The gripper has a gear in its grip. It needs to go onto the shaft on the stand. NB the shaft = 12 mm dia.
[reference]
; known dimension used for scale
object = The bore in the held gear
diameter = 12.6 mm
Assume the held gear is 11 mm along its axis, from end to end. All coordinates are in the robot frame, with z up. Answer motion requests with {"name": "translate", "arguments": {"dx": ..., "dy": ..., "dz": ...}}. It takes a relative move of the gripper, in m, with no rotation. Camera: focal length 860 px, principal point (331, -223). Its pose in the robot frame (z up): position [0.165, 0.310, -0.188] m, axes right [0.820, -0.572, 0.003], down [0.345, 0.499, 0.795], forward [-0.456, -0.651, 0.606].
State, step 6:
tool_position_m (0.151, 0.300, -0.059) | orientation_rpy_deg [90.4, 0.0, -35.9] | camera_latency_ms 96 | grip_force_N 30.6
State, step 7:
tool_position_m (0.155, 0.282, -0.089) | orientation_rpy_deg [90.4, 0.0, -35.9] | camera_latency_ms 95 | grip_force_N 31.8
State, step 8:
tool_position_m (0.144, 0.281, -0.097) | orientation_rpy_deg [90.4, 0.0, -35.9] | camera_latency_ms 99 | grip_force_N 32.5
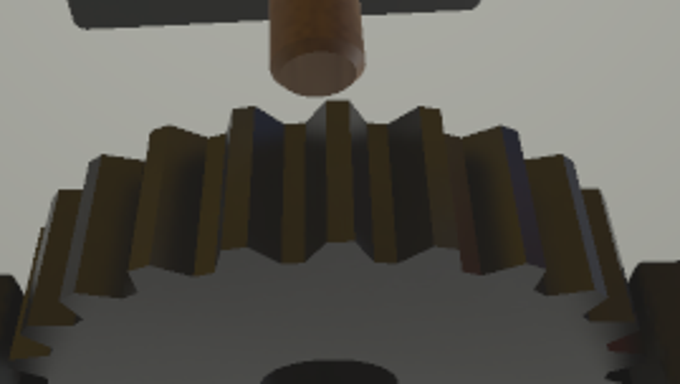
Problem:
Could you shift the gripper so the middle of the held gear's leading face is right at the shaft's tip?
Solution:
{"name": "translate", "arguments": {"dx": -0.014, "dy": -0.017, "dz": 0.002}}

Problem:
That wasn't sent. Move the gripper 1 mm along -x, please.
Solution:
{"name": "translate", "arguments": {"dx": -0.001, "dy": 0.000, "dz": 0.000}}

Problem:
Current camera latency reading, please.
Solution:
99 ms

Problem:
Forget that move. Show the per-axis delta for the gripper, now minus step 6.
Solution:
(-0.007, -0.019, -0.038)
